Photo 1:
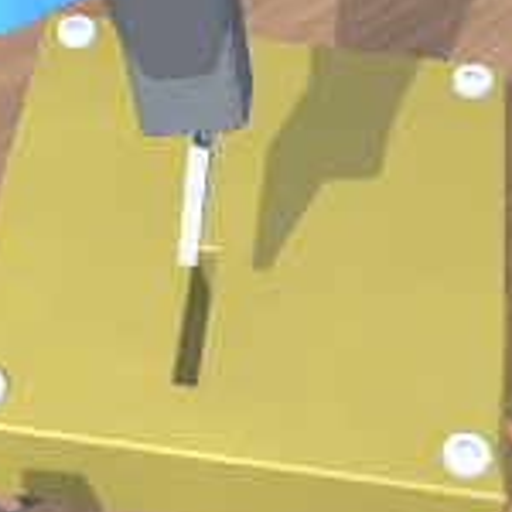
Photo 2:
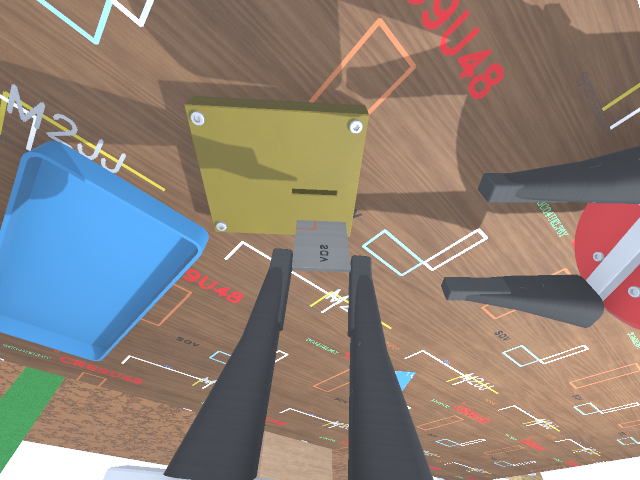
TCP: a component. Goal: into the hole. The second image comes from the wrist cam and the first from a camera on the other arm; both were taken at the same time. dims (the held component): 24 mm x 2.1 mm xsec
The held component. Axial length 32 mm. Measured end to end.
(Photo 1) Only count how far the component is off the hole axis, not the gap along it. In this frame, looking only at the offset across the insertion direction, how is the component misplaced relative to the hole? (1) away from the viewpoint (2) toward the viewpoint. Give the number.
2

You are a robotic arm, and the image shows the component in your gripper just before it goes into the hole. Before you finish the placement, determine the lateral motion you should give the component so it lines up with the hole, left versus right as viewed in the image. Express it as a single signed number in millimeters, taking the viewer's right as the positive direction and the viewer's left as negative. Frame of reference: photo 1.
+1.4 mm
